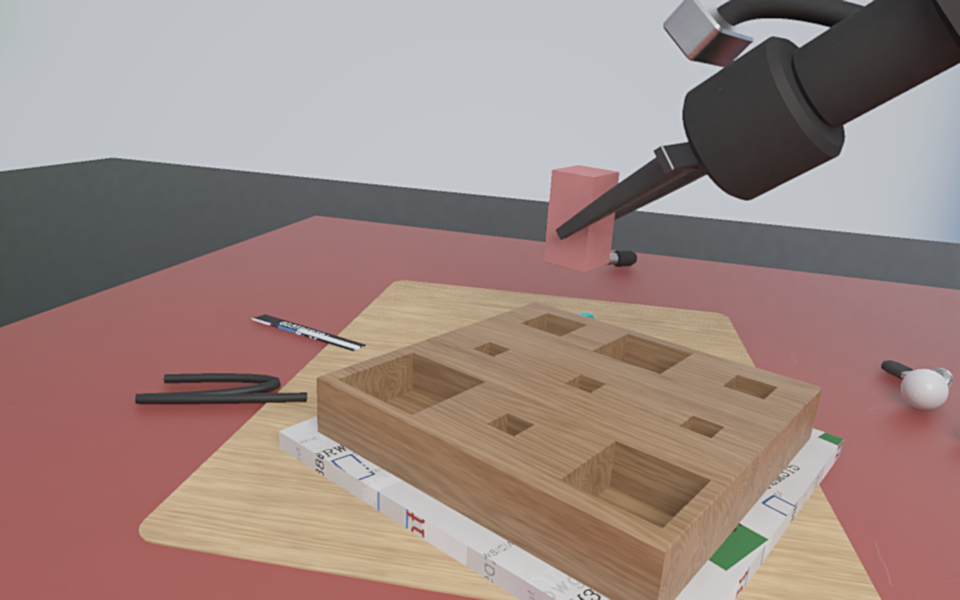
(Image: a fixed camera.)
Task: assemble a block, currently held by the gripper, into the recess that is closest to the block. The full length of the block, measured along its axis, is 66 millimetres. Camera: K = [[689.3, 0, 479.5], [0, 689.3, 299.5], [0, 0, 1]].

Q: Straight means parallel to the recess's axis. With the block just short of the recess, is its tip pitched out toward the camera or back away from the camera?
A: Back away from the camera

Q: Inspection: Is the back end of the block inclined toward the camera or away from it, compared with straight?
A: The back end is inclined 2.3° toward the camera.

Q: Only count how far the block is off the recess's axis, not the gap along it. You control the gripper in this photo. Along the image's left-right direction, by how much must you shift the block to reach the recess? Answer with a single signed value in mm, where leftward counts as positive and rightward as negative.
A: +12 mm

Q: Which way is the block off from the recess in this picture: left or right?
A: right

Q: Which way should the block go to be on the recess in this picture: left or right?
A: left

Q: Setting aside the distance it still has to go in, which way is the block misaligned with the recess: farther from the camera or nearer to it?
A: Farther

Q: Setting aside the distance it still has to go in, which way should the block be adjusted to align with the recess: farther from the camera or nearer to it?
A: Nearer

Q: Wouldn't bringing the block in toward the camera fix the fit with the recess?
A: Yes
